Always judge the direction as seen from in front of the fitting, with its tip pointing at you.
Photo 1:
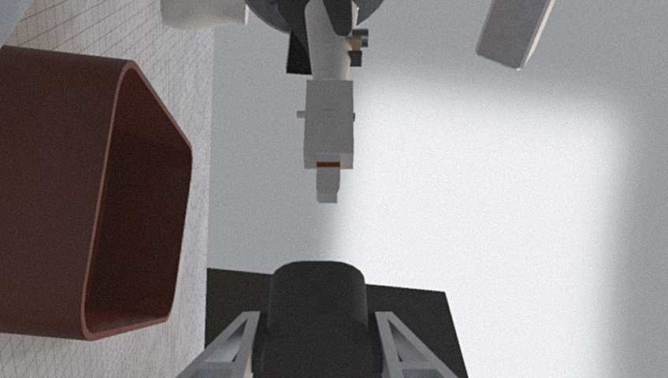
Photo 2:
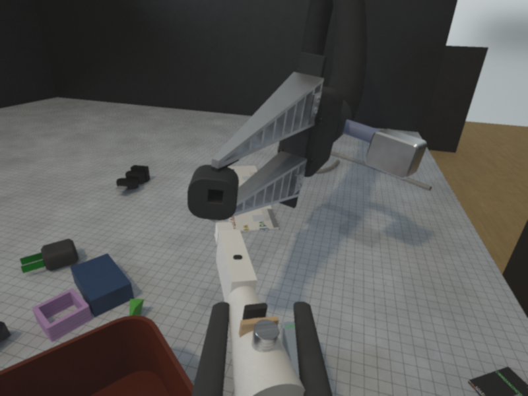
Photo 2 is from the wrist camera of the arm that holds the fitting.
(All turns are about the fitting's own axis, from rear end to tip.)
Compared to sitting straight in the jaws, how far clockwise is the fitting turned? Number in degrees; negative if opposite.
-8
